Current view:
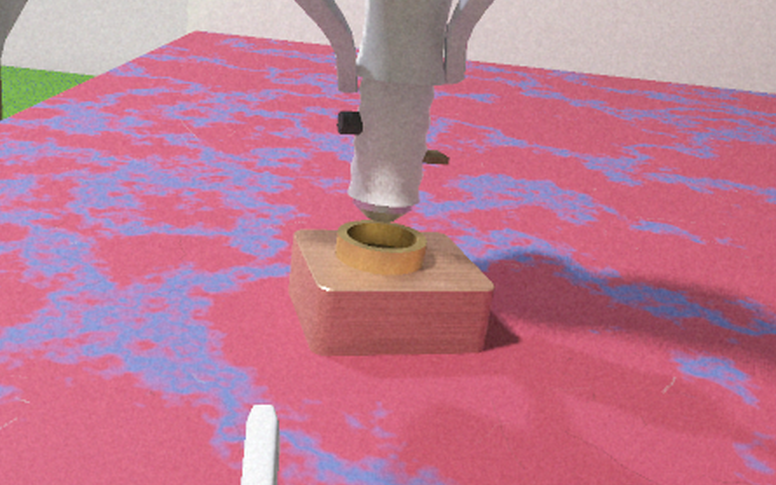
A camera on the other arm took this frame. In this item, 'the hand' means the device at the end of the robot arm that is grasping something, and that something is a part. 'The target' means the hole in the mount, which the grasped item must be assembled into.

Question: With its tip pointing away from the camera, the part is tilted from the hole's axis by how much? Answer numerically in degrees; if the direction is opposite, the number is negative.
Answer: -3
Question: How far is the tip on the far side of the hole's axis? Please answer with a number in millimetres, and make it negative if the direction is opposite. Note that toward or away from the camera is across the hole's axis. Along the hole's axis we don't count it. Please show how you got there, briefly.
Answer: Tip at (380, 217), hole at (382, 235)
Gap along the axis ≈ 3.1 mm
Pushed straight in, it lands at (379, 225)
Its miss has a component of 9.9 px further from the camera
Scale that way ≈ 0.88 px/mm
Offset = 9.9 / 0.88 = 11.2 mm
=> 11.2
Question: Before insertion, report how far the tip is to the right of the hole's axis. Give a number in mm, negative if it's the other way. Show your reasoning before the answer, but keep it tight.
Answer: Tip at (380, 217), hole at (382, 235)
Gap along the axis ≈ 3.1 mm
Pushed straight in, it lands at (379, 225)
Its miss has a component of 3.6 px to the left
Scale that way ≈ 2.63 px/mm
Offset = 3.6 / 2.63 = 1.4 mm
=> -1.4
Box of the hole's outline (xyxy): [347, 223, 417, 248]
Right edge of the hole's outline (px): (417, 240)
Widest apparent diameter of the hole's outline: 70 px
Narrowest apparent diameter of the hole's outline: 24 px
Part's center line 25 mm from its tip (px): (388, 154)
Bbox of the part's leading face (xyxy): [366, 213, 395, 222]
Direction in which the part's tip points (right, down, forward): [-0.10, 0.95, 0.28]
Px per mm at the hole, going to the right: 2.7
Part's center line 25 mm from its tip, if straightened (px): (388, 155)
